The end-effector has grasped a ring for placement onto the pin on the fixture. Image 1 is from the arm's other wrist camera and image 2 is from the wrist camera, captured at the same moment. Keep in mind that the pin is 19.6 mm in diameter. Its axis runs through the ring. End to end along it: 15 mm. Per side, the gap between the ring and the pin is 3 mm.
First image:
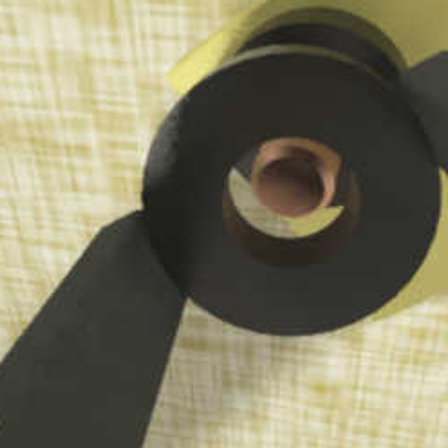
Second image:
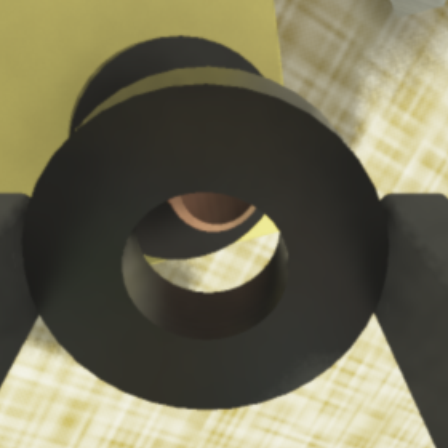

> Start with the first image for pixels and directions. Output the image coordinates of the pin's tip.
(290, 187)
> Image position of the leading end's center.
(290, 180)
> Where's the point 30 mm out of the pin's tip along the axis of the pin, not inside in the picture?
(264, 268)
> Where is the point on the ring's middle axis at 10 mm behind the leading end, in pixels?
(290, 195)
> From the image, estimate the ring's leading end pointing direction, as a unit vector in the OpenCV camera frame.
[0.01, -0.32, 0.95]
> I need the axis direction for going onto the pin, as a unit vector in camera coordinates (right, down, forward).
[0.18, -0.51, 0.84]
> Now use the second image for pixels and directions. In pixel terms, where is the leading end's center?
(207, 230)
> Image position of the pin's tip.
(219, 185)
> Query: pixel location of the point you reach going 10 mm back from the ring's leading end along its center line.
(206, 255)
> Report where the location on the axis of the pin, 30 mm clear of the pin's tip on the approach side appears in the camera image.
(273, 230)
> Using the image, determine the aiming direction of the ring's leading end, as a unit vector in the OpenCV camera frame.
[0.00, -0.45, 0.89]
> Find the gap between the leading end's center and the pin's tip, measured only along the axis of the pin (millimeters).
9.3
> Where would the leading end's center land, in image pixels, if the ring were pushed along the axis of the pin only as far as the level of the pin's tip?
(196, 216)
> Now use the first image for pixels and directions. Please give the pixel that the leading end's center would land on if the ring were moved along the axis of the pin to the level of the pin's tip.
(296, 160)
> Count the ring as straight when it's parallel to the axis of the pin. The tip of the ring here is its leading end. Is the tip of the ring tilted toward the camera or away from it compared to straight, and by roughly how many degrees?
Away from the camera, 15°
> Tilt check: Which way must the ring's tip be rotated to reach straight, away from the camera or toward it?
The tip must be rotated 15° toward the camera.
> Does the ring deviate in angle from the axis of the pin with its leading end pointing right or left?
Left
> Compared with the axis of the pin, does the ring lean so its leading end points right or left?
Left
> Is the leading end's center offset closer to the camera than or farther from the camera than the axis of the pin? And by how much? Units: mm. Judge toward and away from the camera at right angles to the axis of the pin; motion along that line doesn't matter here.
7.4 mm closer
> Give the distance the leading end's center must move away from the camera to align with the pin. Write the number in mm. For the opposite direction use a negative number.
7.4
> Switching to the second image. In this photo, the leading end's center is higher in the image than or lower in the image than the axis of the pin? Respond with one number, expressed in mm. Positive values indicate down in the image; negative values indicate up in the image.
5.8
